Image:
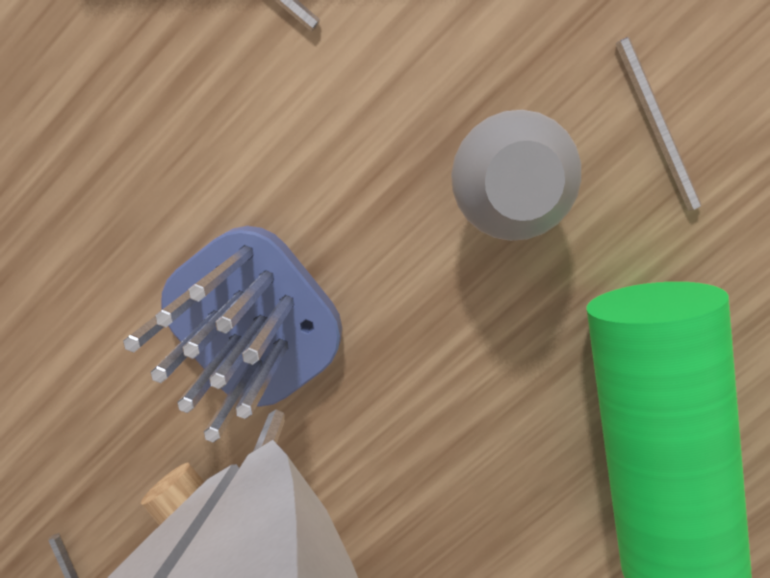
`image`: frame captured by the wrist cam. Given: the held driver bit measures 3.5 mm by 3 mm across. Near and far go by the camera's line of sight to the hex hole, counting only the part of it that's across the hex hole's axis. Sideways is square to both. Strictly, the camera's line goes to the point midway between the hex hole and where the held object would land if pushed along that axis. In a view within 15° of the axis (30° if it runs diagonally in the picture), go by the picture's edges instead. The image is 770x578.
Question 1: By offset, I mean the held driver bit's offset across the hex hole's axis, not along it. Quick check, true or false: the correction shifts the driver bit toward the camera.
True
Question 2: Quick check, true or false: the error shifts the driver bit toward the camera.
False
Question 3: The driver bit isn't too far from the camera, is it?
Yes, it is.
